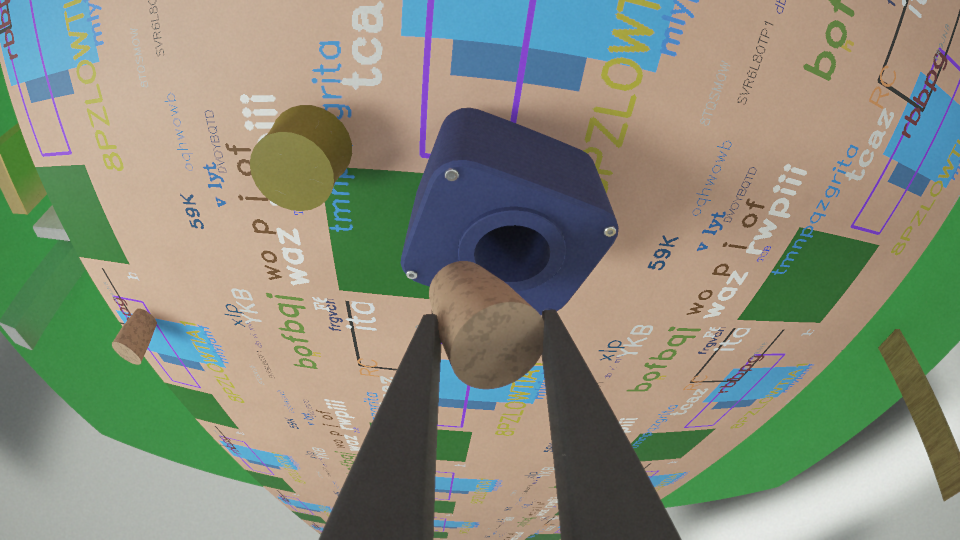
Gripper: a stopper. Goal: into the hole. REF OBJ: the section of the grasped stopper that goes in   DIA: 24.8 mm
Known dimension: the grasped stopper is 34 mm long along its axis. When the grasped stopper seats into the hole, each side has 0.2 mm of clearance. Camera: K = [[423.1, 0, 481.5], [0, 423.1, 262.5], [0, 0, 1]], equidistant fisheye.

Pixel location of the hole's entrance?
(512, 255)

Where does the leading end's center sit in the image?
(459, 290)

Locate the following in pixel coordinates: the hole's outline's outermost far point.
(510, 282)

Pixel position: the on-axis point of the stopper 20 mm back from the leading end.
(481, 321)

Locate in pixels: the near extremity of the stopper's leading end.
(455, 262)

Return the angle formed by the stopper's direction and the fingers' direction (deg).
27°

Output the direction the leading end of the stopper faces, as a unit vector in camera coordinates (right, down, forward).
[-0.34, -0.37, 0.86]

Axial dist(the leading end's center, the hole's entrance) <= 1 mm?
No

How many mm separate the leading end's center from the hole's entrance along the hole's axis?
11.4 mm

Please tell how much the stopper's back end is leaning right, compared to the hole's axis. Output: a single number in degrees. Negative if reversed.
21

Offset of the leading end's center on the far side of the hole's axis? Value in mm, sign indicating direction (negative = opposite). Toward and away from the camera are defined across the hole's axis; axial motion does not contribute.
5.0

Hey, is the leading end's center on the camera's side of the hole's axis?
No

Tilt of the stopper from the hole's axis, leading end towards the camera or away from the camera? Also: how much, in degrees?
Away, 20°

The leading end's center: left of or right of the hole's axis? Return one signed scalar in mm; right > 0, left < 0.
-16.9

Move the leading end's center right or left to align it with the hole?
Right
